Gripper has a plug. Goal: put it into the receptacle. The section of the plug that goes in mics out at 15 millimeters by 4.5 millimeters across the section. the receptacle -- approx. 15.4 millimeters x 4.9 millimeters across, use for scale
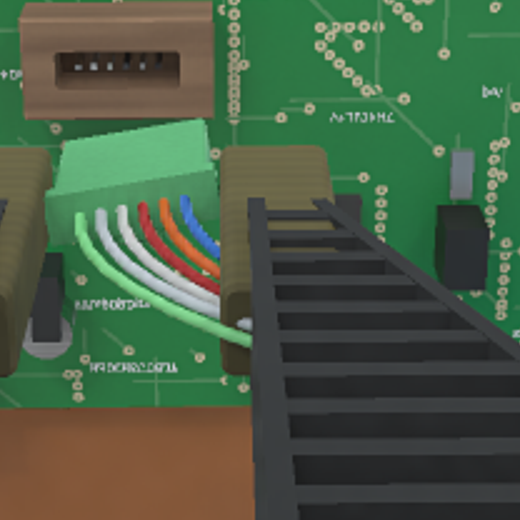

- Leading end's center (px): (138, 148)
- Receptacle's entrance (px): (117, 70)
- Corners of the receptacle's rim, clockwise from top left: (53, 52), (179, 50), (180, 88), (55, 90)
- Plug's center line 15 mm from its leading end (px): (133, 200)
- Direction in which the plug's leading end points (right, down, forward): [-0.02, -0.31, 0.95]
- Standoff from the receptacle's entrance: 25.8 mm
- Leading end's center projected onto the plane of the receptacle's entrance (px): (147, 71)
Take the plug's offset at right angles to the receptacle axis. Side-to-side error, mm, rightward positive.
3.6 mm
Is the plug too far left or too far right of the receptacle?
right
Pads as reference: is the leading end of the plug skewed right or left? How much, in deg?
Left, 1.4°
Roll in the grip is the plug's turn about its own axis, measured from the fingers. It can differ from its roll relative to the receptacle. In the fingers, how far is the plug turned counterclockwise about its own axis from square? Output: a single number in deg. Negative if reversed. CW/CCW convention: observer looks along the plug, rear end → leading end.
9.3
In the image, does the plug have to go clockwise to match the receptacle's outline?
Yes.
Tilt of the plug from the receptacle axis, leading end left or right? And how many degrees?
Left, 0.4°
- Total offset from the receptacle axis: 3.7 mm
